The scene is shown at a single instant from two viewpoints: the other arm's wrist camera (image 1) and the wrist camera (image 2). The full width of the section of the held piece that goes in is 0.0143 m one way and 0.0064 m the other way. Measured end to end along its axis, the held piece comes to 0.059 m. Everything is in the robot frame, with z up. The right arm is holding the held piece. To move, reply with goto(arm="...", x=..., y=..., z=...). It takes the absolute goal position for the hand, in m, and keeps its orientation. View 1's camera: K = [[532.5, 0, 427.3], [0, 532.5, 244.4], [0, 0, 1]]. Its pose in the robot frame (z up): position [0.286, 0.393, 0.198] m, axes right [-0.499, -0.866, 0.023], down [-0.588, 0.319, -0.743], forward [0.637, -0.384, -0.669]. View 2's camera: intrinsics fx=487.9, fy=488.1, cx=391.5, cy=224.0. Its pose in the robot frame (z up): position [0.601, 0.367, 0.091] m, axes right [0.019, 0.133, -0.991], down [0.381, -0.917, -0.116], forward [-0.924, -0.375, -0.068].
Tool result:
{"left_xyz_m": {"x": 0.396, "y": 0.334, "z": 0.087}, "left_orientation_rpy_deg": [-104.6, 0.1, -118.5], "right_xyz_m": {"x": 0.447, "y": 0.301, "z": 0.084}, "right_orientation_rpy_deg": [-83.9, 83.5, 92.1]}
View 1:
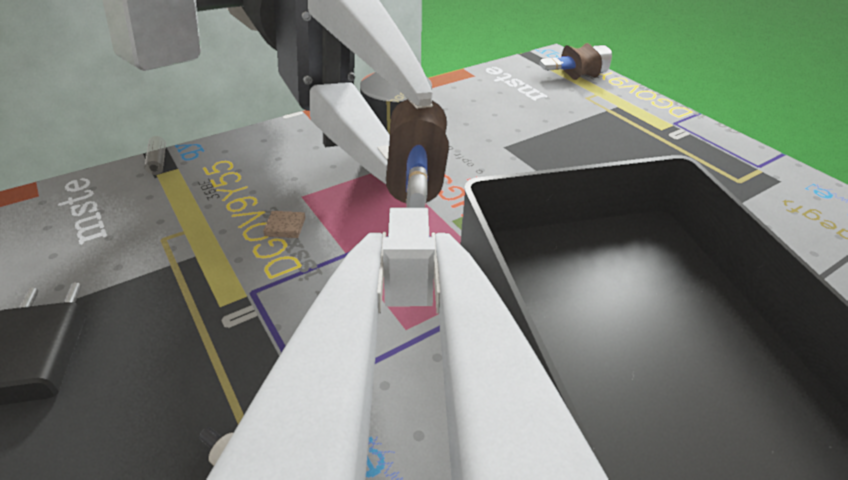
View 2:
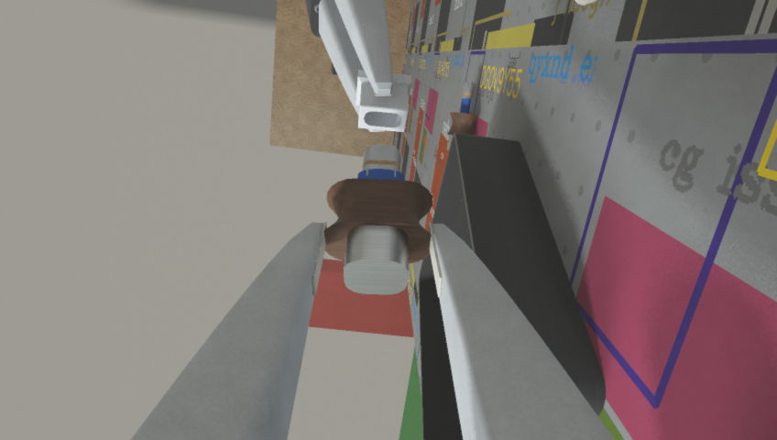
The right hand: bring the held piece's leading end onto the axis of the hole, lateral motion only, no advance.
goto(arm="right", x=0.448, y=0.303, z=0.084)

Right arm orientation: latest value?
[-83.9, 83.5, 92.1]
